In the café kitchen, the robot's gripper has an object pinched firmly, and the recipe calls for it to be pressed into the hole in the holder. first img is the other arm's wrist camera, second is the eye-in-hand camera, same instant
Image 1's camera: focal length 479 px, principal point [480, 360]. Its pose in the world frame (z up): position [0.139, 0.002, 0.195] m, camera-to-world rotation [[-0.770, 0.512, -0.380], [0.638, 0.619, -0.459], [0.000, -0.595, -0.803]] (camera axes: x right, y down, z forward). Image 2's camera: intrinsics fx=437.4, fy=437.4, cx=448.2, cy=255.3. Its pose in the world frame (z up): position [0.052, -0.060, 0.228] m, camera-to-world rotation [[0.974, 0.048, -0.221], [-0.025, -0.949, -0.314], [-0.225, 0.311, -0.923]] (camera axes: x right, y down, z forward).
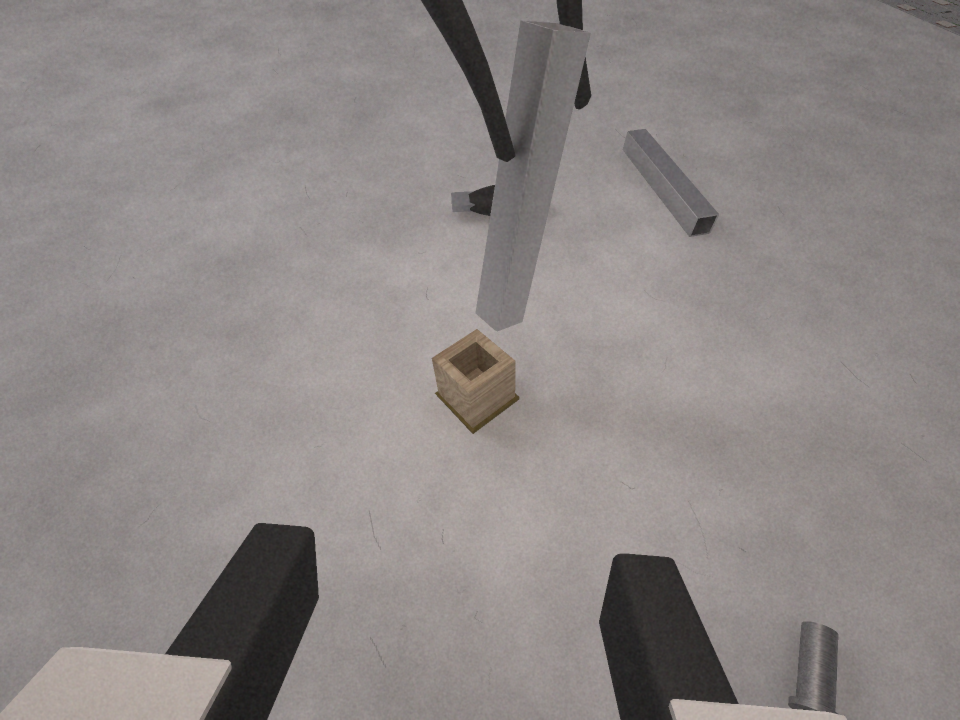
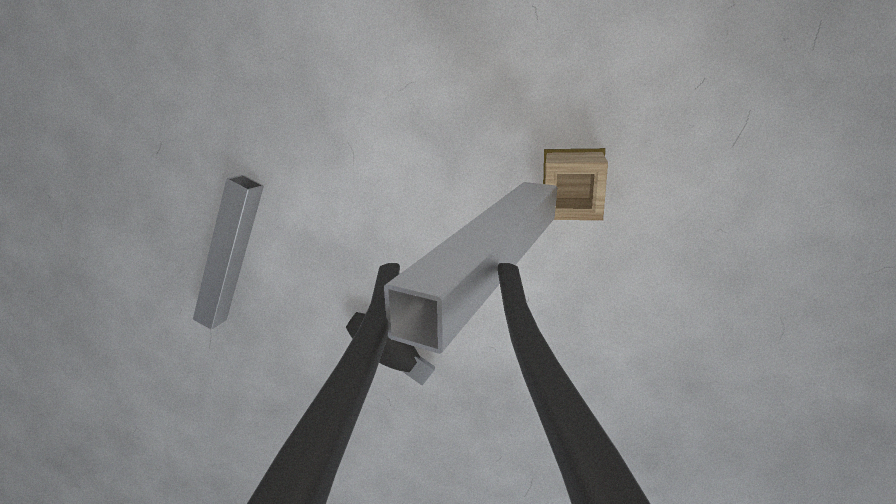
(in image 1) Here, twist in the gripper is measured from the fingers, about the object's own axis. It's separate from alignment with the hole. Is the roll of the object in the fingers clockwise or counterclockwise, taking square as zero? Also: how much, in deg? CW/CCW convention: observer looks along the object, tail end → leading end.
1° counterclockwise
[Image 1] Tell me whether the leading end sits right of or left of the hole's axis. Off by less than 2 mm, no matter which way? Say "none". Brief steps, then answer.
Leading end at [499, 316], hole at [473, 358]
Gap along the axis ≈ 15.2 mm
Pushed straight in, it lands at [499, 341]
Its miss has a component of 27.4 px right
Scale that way ≈ 2.27 px/mm
Offset = 27.4 / 2.27 = 12.1 mm
Answer: right
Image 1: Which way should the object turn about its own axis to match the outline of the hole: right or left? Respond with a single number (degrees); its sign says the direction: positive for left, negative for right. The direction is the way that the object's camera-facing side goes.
-3
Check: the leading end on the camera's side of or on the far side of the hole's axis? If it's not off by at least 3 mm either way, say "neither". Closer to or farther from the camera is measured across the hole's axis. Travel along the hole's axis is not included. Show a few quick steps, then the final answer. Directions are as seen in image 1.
Image 1: leading end at [499, 316], hole at [473, 358]
Image 2: leading end at [538, 201], hole at [574, 192]
Let g be the gap along the axis, d the offset away from image 1's camera, and s the offset to the right in image 1
s ≈ 12.1 mm
In image 1 it looks 16.6 mm out along the axis: 0.64 g + 0.76 d - 0.03 s = 16.6
In image 2 it looks -15.0 mm across the axis (right is positive): -0.76 d - 0.65 s = -15.0
Solving: g = 15.4 mm, d = 9.4 mm
Answer: far side
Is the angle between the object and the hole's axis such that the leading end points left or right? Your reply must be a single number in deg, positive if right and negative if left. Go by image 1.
-11
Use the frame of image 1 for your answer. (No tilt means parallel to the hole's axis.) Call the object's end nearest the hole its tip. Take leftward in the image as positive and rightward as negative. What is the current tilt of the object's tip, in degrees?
11°
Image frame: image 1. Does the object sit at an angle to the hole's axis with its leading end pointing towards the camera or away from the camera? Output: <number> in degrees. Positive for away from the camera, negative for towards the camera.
-9
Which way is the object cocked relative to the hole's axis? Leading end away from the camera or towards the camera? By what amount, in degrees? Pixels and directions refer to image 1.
9° towards
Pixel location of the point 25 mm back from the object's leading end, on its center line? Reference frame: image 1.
[509, 264]
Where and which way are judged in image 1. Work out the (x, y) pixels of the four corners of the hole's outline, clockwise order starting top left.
[447, 357], [475, 339], [498, 359], [470, 379]
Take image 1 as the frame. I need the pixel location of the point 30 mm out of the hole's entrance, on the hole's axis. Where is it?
[468, 308]
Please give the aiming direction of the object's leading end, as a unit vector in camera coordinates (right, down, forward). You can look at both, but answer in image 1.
[-0.13, 0.75, 0.65]
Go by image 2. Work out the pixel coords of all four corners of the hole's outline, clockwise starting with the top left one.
[557, 174], [594, 174], [592, 209], [555, 209]
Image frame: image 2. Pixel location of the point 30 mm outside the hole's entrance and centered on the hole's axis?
[577, 212]
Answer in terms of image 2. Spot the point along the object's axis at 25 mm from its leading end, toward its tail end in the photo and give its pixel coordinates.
[519, 218]
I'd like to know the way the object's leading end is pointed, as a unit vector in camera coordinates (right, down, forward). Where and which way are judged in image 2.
[0.45, -0.37, 0.82]
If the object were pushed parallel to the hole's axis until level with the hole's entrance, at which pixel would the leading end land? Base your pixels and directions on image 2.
[539, 192]
